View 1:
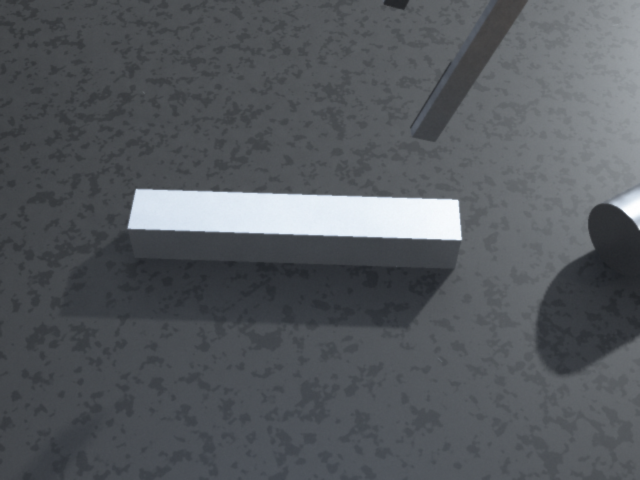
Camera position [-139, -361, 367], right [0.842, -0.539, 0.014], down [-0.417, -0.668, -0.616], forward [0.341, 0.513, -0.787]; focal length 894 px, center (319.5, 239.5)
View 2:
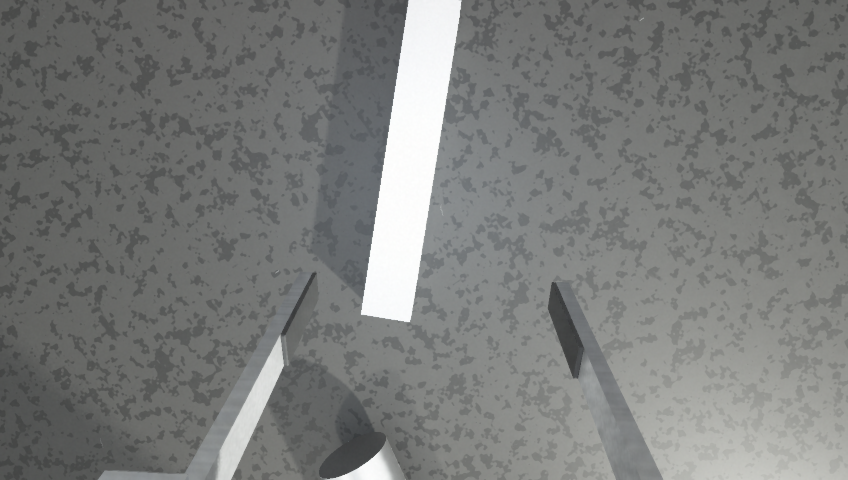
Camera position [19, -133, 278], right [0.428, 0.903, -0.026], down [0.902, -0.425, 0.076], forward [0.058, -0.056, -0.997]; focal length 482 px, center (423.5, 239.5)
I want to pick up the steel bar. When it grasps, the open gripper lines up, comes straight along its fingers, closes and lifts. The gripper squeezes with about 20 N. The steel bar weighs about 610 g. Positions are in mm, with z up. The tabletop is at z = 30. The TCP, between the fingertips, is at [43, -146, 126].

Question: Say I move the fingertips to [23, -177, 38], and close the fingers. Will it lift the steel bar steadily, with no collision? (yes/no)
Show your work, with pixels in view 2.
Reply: Open fingertips: [287, 246] and [434, 251]
Their height above the table: 8 mm
Way in: clear.
The fingers overlap it by 16 mm from their tips.
Width at the pads: 27 mm
Once gripped, the pads press on it about 15° from head-on.
Weight: about 610 g
Center of mass: [411, 163]
That's more twist than the pads can resist.
Answer: no

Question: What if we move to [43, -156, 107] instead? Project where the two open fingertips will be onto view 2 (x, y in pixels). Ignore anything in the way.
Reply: [307, 287] and [512, 296]

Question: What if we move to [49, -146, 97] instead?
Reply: [343, 285] and [537, 293]

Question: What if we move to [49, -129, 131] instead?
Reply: [372, 280] and [612, 289]

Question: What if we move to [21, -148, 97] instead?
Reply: [307, 222] and [503, 229]
